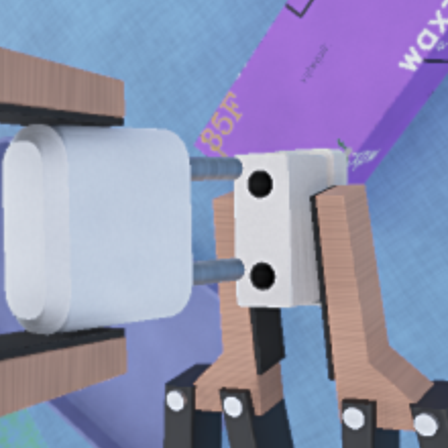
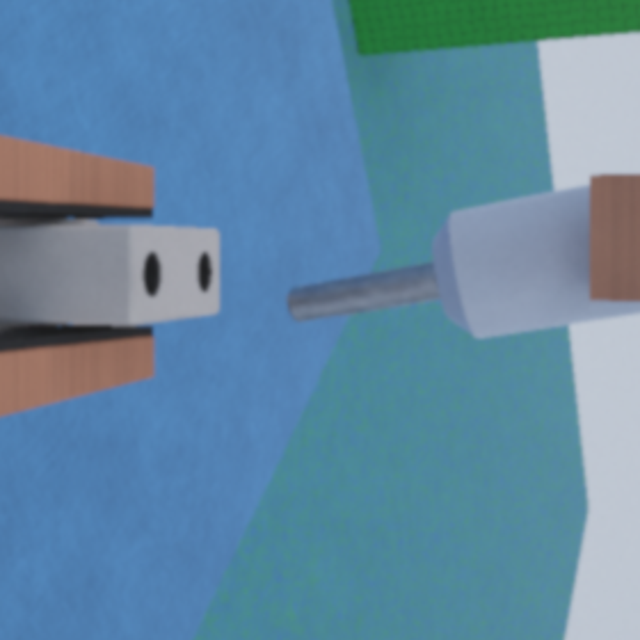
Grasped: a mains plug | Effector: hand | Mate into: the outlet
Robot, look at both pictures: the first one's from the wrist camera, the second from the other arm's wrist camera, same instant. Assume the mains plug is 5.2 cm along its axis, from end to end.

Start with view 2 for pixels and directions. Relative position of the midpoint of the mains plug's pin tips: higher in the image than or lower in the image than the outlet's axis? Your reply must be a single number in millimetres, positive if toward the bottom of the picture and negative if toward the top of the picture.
4
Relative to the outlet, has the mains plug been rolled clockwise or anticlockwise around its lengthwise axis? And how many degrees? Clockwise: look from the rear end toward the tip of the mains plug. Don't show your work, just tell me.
clockwise, 1°
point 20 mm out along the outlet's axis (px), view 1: [213, 233]
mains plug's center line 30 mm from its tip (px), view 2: [549, 262]
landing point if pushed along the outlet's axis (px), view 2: [187, 301]
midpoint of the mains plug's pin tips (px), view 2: [313, 303]
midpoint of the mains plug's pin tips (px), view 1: [236, 218]
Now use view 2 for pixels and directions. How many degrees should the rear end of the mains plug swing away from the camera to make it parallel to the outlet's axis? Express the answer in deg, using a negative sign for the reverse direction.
1
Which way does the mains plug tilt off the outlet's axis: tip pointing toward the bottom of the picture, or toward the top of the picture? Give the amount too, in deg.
down, 11°
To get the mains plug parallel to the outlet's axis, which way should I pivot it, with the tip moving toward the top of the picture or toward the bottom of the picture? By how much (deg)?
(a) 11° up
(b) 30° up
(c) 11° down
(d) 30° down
a
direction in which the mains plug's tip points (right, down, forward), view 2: [-0.89, 0.19, 0.41]
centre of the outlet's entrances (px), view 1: [261, 230]
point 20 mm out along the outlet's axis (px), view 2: [323, 274]
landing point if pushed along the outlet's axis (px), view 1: [278, 217]
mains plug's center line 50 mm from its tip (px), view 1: [33, 229]
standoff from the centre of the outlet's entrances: 18 mm
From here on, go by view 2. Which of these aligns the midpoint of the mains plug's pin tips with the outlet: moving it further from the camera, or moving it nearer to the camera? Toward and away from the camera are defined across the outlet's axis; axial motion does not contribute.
nearer
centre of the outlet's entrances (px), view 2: [180, 273]
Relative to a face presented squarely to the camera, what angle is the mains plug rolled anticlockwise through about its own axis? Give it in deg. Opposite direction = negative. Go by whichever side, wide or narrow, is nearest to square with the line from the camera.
-1
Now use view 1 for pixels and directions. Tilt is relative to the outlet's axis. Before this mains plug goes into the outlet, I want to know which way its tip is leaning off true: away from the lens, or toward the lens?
Toward the lens
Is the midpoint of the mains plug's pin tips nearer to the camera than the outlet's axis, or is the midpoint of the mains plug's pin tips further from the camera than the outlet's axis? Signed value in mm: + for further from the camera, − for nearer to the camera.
-4
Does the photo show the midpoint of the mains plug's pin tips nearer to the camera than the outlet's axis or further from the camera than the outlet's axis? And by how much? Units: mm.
nearer, 4 mm
